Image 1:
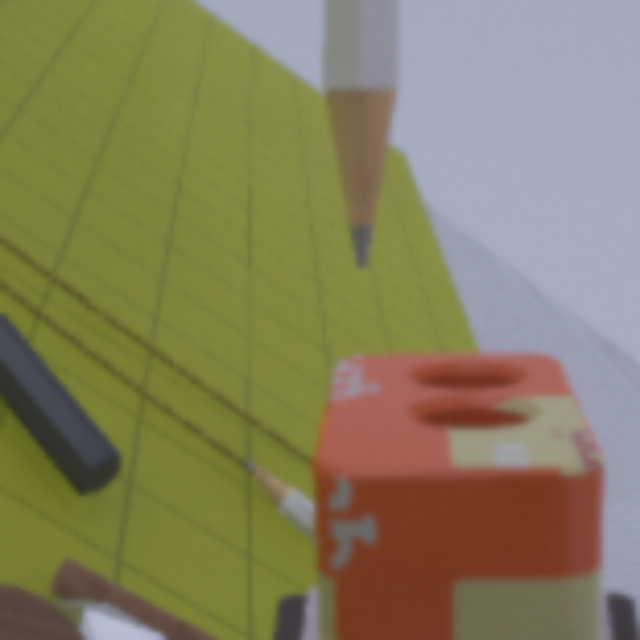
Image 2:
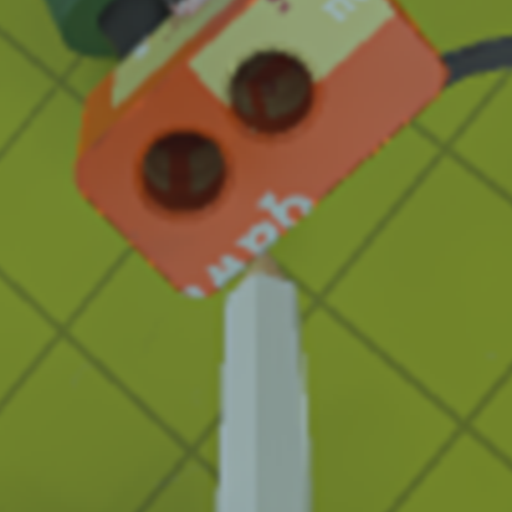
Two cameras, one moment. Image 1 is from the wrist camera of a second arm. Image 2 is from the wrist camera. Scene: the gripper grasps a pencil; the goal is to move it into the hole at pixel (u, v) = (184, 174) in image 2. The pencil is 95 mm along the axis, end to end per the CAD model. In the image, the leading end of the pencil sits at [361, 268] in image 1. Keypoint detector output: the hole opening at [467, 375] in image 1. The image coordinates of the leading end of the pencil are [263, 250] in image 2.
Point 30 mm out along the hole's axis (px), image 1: [466, 96]
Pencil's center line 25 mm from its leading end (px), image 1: [361, 29]
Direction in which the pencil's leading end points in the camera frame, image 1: [0.00, 0.98, 0.18]
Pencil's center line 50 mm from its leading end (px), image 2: [265, 430]
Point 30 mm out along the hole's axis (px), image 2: [189, 246]
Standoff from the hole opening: 12.2 mm
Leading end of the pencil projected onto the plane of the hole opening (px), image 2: [257, 221]
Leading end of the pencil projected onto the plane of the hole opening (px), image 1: [364, 382]
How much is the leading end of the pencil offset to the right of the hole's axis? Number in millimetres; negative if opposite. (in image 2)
+8.6
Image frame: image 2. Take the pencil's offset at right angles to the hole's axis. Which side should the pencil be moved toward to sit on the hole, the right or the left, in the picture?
left
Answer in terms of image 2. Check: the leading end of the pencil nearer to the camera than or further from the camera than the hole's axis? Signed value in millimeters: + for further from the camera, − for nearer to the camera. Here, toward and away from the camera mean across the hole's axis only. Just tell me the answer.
+7.6
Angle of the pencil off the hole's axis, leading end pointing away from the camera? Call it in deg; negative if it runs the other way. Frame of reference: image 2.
-1.7
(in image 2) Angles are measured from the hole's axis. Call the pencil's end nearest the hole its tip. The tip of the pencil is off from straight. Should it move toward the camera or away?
away
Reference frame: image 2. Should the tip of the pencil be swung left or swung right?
It should be swung left.
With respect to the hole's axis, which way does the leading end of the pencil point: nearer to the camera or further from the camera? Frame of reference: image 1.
Nearer
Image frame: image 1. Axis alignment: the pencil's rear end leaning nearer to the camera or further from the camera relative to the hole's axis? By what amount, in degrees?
Further, 3.9°
